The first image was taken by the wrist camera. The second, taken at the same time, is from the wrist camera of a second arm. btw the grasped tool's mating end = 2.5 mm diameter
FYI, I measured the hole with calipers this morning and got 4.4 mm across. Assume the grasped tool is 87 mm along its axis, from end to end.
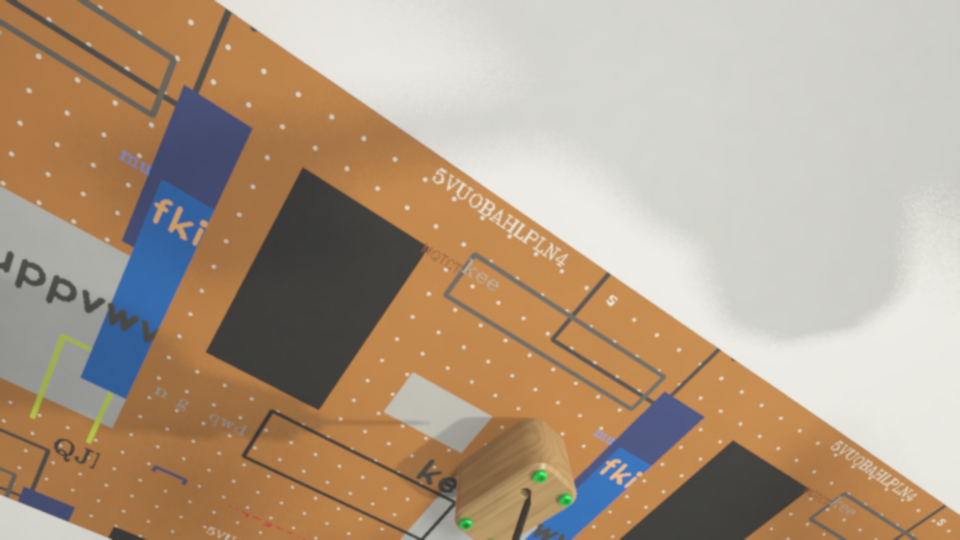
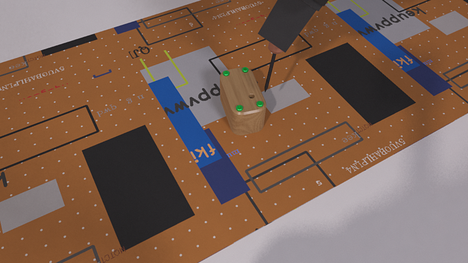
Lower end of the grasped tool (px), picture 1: (530, 494)
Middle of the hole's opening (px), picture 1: (525, 492)
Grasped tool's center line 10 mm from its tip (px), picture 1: (522, 518)
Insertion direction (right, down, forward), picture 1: [0.00, -0.36, 0.93]
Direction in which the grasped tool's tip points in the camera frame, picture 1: [0.36, -0.34, 0.87]
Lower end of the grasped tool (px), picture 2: (264, 92)
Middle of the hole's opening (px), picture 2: (251, 96)
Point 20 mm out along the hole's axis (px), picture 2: (253, 76)
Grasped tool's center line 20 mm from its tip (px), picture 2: (271, 66)
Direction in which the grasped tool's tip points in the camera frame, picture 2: [-0.17, 0.82, 0.54]
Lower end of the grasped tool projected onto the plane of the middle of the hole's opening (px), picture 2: (263, 101)
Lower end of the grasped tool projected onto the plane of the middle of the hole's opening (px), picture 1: (527, 472)
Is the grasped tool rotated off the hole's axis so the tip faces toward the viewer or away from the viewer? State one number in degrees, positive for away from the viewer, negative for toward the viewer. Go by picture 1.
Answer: 3
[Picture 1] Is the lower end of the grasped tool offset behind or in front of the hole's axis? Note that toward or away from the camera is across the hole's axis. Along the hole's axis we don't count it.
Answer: In front
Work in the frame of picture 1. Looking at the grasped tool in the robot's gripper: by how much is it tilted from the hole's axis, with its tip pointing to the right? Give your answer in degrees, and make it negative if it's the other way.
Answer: 21
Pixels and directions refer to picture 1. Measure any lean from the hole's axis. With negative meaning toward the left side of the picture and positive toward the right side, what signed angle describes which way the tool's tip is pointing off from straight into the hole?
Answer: +21°
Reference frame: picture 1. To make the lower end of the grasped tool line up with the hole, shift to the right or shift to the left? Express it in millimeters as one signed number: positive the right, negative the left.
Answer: -2
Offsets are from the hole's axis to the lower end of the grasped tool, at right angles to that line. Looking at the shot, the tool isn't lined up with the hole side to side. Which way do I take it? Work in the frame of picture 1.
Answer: Left
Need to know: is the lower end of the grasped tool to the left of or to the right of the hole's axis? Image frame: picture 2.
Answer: Right
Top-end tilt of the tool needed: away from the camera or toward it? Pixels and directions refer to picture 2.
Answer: The top end needs tilting 20° toward the camera.
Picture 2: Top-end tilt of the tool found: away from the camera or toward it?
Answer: The top end is tilted 20° away from the camera.
